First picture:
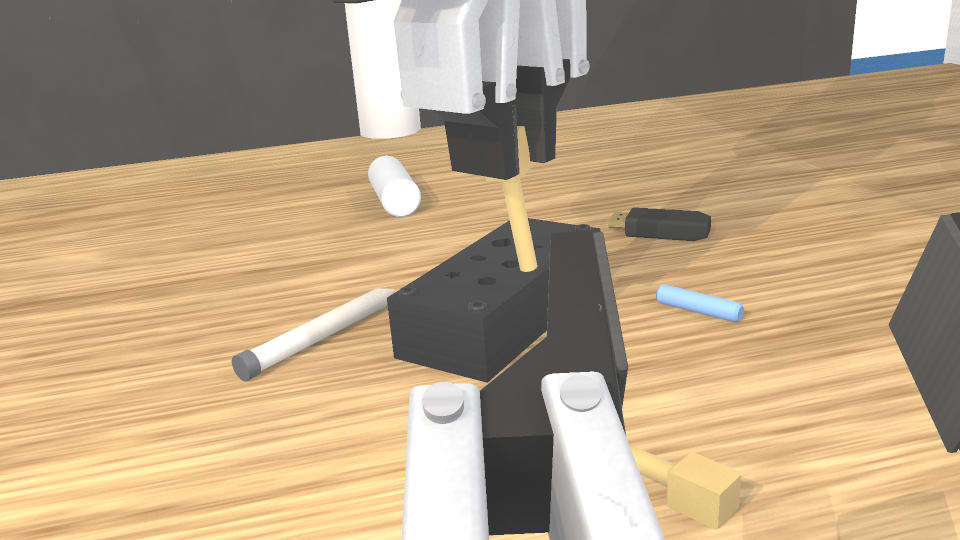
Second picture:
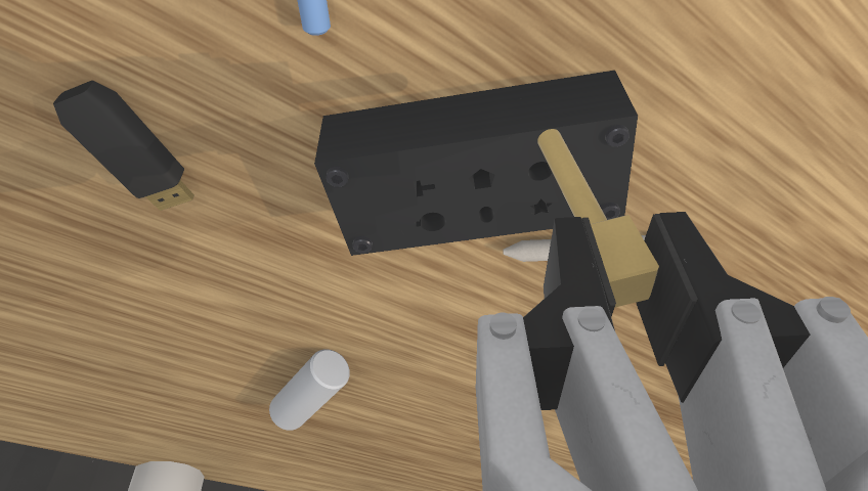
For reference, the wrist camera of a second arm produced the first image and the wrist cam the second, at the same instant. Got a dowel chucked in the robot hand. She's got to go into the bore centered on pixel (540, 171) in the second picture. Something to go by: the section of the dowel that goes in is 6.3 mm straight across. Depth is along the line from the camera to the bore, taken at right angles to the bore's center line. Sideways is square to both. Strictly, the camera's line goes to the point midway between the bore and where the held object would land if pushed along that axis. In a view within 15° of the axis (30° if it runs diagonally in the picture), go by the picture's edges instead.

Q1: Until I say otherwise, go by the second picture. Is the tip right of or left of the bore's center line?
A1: Right
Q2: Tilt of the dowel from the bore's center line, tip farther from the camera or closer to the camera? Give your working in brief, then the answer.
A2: If it were straight, the dowel would be seen about 38° from end-on
It's seen about 44° from end-on
Its back end leans 44 - 38 = 6° farther from the camera, so its tip points closer to the camera
So: Closer
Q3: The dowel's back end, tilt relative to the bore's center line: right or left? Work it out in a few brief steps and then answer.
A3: Tip at [548, 138]
50 mm back along its center line: [625, 285]
If it were straight, that would be at [591, 281]
The difference has a component of 33.0 px right
At about 4.96 px/mm, that's 33.0 / 4.96 = 6.7 mm
Its back end leans asin(6.7 / 50) = 8° that way, so its tip points left
So: Right
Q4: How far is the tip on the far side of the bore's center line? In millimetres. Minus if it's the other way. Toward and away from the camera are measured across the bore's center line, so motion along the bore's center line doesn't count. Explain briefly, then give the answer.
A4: The second picture: tip at [548, 138], bore at [540, 171]
The first picture: tip at [528, 267], bore at [487, 281]
Let g be the gap along the axis, d the offset away from the second picture's camera, and s the offset to the right in the second picture
s ≈ 4.7 mm
In the second picture it looks -7.9 mm out along the axis: 0.65 g + 0.76 d - 0.02 s = -7.9
In the first picture it looks 15.1 mm across the axis (right is positive): -0.93 d - 0.38 s = 15.1
Solving: g = 9.2 mm, d = -18.2 mm
So: -18.2
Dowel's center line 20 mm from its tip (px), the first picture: [518, 217]
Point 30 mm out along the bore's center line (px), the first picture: [481, 204]
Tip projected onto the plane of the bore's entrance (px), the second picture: [543, 119]
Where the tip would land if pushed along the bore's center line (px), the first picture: [529, 290]
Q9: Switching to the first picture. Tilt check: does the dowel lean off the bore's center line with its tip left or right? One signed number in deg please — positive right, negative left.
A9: 8
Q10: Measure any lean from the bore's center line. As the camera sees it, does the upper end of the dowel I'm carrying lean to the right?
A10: No
